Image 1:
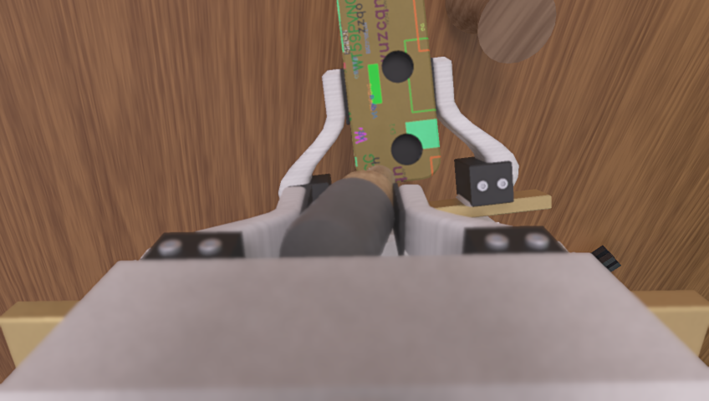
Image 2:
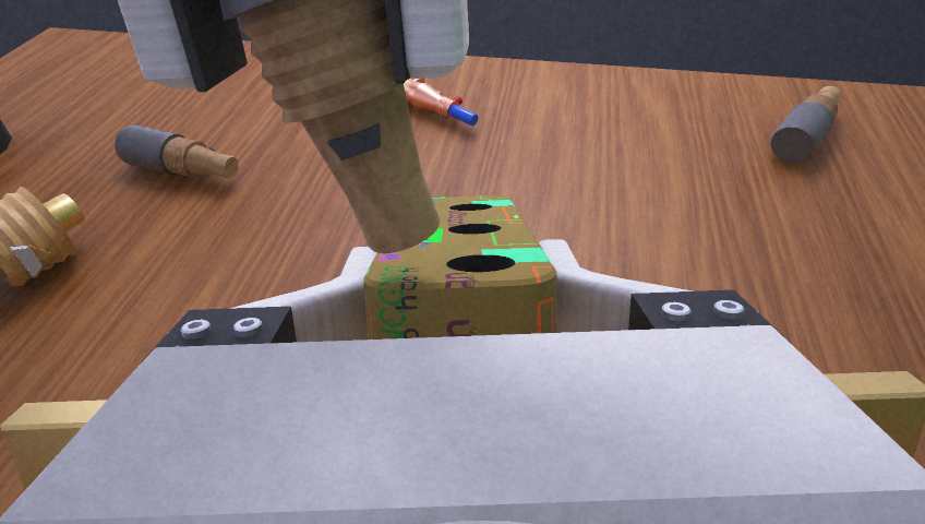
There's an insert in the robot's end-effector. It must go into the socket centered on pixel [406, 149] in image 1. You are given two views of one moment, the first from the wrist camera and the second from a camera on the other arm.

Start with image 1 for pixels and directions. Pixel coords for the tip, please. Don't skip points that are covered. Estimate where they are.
(379, 180)
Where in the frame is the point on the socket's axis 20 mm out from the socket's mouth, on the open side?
(414, 146)
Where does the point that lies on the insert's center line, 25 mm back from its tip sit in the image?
(364, 201)
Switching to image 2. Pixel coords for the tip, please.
(404, 234)
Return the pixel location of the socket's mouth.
(480, 262)
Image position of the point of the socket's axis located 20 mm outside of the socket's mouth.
(477, 151)
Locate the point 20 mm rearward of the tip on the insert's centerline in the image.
(357, 116)
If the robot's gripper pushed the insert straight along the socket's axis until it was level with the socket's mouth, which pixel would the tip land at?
(407, 281)
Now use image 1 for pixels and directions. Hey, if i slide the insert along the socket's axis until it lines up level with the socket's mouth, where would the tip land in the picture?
(378, 179)
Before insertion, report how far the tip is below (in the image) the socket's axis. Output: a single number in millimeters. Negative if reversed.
11.9
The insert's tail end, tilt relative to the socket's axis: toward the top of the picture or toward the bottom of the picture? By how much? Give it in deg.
14° down
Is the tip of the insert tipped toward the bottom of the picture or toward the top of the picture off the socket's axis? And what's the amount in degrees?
14° up
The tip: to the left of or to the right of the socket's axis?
Left
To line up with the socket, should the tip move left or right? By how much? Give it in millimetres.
11.1 mm right
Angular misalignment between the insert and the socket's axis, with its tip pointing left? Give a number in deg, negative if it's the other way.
-14
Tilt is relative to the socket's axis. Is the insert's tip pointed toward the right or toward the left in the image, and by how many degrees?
Toward the right, 14°
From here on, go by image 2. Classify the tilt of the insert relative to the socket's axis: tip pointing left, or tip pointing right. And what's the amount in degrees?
16° right
